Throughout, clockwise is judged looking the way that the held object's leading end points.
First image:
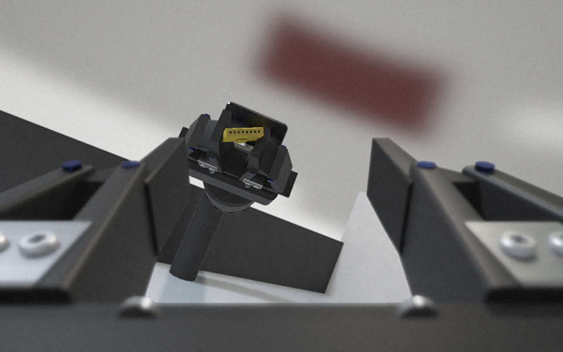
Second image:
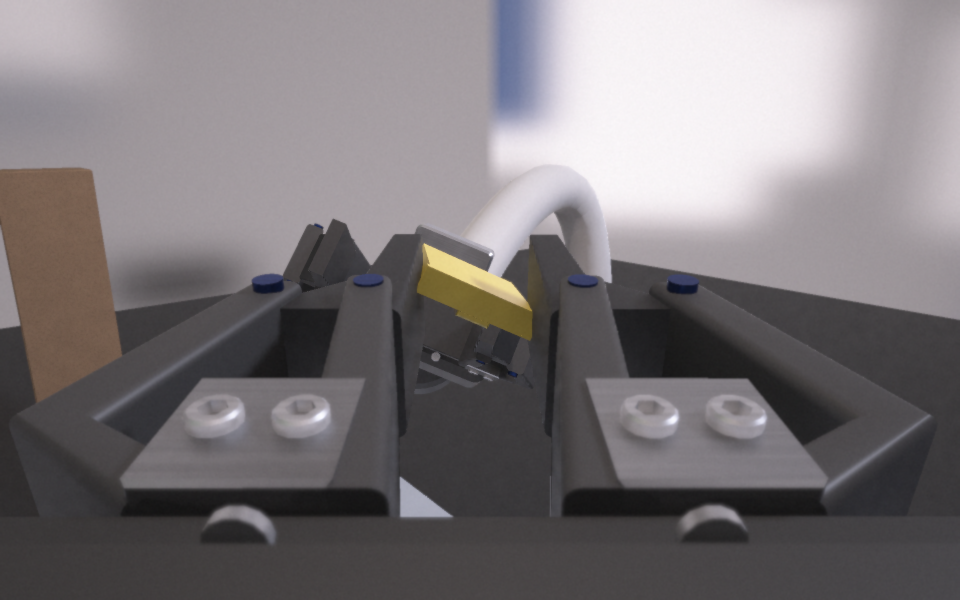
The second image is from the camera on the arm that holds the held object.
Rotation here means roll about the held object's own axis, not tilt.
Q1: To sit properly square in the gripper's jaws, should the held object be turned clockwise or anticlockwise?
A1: anticlockwise

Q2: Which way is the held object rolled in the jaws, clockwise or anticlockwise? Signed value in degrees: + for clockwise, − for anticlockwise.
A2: 26
